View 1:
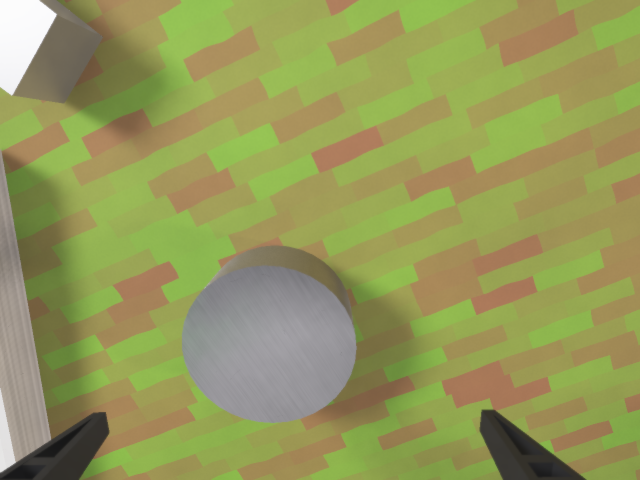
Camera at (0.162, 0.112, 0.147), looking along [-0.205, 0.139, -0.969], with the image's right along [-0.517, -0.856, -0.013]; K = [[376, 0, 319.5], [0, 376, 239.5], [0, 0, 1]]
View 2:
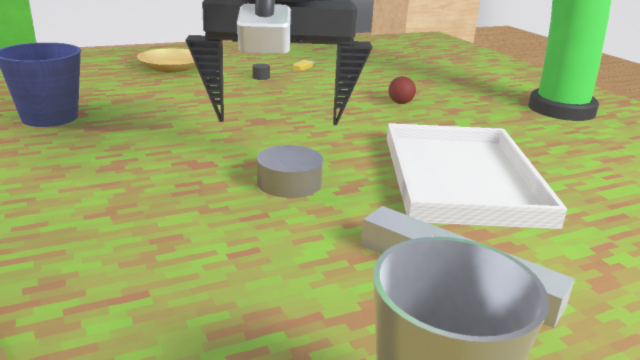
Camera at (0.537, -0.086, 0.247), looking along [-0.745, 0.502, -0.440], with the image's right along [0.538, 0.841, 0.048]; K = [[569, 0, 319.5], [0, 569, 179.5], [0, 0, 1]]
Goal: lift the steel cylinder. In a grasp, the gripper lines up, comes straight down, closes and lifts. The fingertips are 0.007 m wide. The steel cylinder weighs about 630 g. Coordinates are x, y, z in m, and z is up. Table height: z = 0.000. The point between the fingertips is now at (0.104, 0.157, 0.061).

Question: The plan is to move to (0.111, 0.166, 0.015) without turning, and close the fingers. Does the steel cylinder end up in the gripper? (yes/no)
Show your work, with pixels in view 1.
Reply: Open fingertips: (143, 335) and (402, 332)
Their height above the table: 0.015 m
Way in: clear.
The fingers overlap it by 0.011 m from their tips.
Width at the pads: 0.062 m
Once gripped, the pads press on it head-on.
Weight: about 630 g
Center of mass: (273, 331), 0.000 m horizontally from the middle of where it's gripped
The pads can hold that.
Answer: yes
